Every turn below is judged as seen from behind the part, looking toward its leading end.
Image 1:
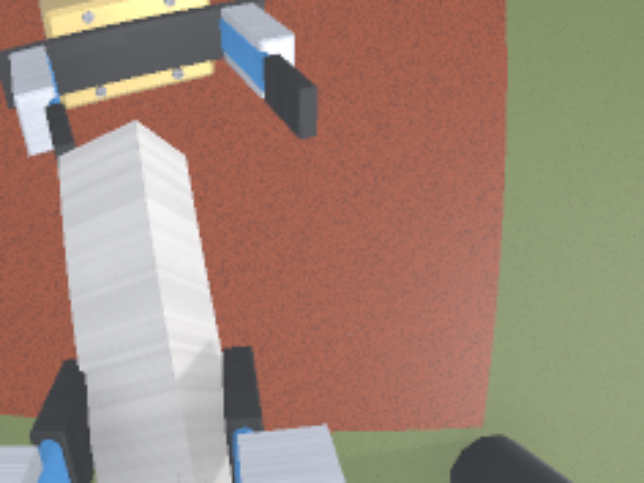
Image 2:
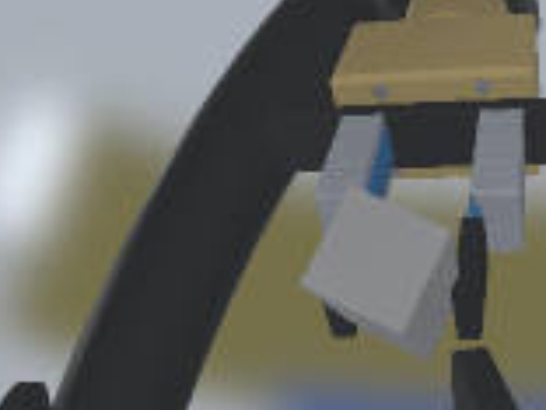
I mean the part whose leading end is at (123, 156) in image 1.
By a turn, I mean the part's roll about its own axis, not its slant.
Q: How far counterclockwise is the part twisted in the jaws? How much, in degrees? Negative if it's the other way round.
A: 24
